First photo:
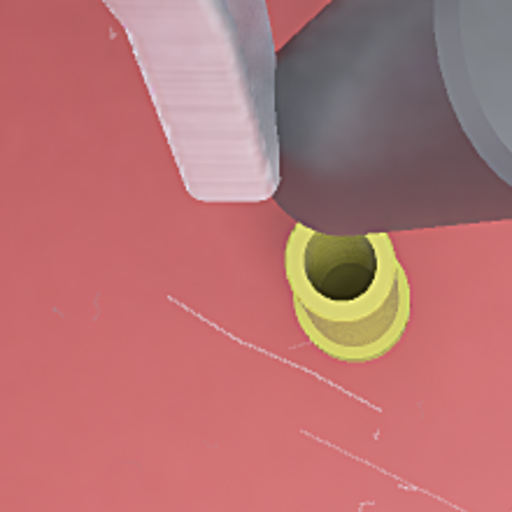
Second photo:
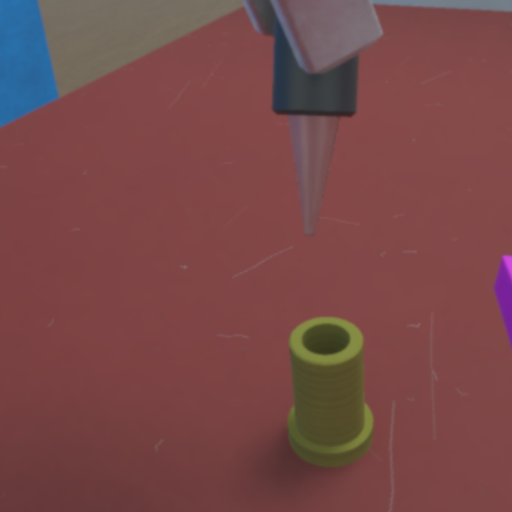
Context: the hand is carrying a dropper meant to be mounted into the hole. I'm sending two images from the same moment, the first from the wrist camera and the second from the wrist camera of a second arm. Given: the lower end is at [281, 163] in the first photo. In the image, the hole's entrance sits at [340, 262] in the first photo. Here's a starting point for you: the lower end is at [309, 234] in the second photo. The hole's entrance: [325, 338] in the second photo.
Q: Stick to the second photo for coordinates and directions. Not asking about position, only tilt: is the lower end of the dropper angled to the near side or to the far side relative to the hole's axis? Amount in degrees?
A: Near side, 22°
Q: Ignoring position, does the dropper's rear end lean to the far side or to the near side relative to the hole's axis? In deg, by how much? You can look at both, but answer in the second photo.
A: Far side, 22°
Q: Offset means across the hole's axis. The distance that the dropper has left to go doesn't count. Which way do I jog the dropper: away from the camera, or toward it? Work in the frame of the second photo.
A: away
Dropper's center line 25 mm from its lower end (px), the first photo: [334, 139]
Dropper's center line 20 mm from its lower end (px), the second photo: [313, 137]
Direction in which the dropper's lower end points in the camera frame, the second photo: [-0.03, 1.00, 0.09]
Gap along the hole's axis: 31.7 mm
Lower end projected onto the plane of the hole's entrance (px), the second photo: [316, 354]
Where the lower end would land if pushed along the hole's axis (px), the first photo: [310, 235]
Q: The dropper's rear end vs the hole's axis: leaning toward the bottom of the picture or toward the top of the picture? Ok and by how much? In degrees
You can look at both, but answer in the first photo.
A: Down, 12°
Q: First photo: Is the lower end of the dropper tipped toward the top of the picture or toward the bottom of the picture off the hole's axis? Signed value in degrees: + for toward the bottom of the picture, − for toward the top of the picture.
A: -12
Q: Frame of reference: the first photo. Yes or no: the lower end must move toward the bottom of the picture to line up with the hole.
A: Yes
